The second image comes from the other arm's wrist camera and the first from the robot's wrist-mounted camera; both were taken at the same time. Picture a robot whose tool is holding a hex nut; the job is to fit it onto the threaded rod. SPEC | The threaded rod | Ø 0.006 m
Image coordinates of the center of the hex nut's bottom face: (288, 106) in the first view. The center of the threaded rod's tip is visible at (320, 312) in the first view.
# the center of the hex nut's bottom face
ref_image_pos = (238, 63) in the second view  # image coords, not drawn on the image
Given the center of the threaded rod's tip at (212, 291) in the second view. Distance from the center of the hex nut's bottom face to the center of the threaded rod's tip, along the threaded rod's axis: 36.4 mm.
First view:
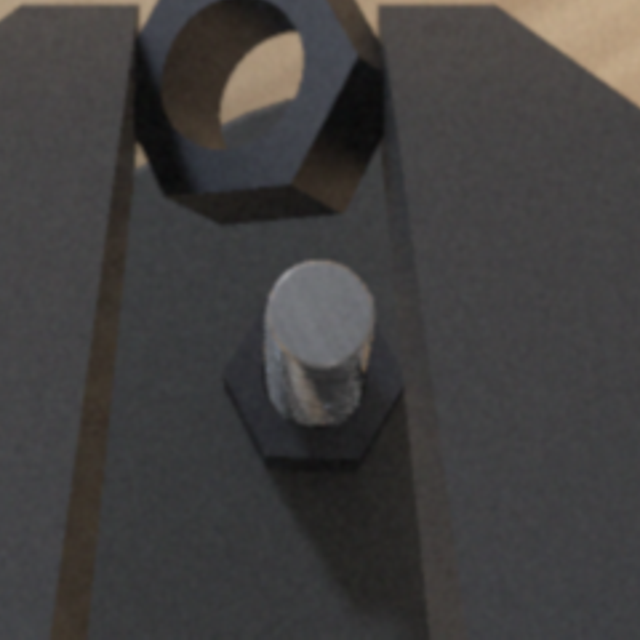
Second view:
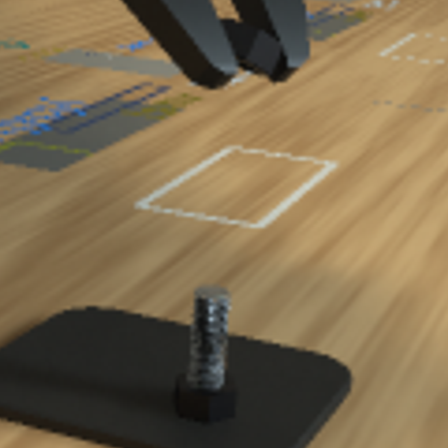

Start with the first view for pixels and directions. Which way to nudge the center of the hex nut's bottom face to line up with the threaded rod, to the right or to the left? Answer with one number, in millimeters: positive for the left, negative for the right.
-2

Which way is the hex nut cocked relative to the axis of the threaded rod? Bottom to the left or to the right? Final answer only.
right

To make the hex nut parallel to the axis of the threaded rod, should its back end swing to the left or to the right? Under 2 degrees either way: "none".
right
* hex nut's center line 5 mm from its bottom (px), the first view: (232, 71)
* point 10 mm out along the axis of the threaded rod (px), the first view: (325, 266)
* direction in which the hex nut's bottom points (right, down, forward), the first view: [0.46, 0.41, 0.79]
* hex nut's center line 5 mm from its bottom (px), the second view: (251, 33)
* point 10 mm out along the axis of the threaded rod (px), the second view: (216, 231)
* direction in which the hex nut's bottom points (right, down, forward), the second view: [-0.41, 0.91, 0.03]
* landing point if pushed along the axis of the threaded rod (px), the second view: (222, 288)
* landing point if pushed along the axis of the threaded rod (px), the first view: (281, 314)

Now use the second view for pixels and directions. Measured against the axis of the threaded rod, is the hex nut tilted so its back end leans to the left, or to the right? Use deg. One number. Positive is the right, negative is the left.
20.2
